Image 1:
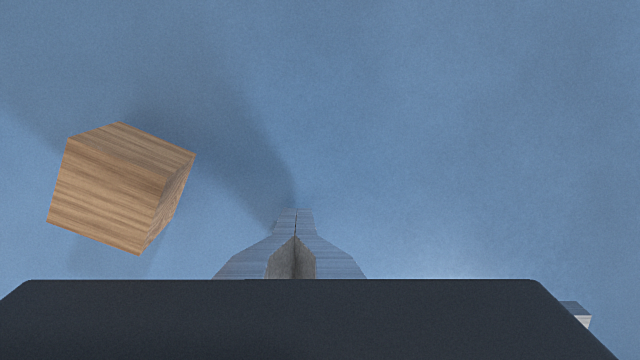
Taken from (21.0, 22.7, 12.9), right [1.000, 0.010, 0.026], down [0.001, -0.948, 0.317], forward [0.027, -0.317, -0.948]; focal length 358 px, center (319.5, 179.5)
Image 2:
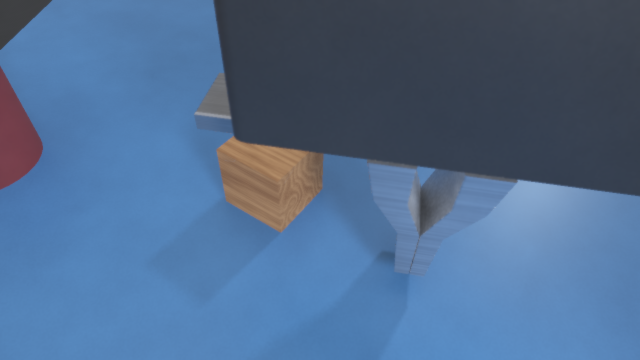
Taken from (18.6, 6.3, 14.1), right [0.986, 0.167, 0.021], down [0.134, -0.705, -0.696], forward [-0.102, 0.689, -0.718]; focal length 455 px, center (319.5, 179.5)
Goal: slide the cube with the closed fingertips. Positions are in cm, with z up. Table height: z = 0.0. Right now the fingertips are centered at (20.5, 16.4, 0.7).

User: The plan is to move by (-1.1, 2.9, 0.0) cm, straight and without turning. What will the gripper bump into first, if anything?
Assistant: Nothing
